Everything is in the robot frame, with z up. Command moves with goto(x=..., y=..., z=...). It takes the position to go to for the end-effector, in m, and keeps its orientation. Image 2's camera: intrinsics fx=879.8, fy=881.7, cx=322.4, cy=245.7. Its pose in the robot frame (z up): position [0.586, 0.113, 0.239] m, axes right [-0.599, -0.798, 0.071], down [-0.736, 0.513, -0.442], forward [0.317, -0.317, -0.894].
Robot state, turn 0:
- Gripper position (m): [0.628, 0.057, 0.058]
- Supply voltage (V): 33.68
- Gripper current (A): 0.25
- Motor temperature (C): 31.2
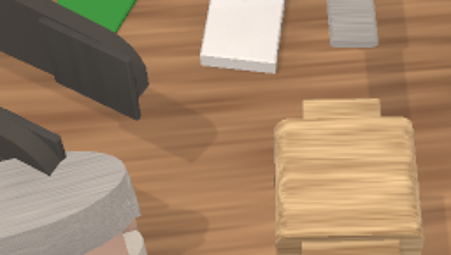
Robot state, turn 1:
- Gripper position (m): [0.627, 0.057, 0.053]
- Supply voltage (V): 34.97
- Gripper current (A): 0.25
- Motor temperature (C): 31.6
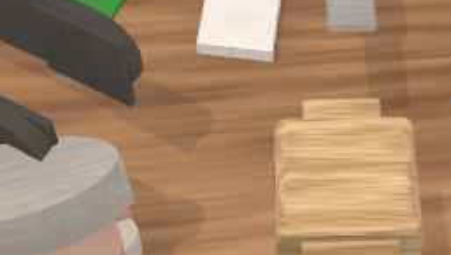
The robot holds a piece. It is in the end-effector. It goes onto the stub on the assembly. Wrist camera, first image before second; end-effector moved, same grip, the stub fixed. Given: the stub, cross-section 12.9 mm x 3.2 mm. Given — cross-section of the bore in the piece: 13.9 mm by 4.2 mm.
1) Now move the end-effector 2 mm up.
goto(x=0.627, y=0.057, z=0.055)
